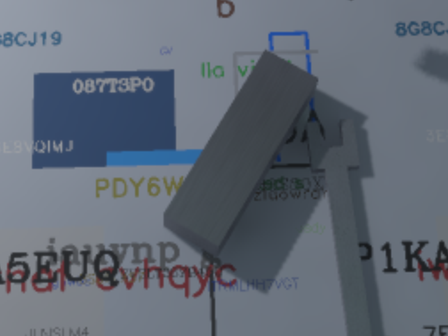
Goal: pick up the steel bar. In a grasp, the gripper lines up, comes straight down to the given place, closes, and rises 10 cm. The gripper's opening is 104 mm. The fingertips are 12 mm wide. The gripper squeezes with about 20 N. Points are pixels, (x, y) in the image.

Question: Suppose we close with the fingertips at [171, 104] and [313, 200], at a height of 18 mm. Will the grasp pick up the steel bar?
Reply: Yes
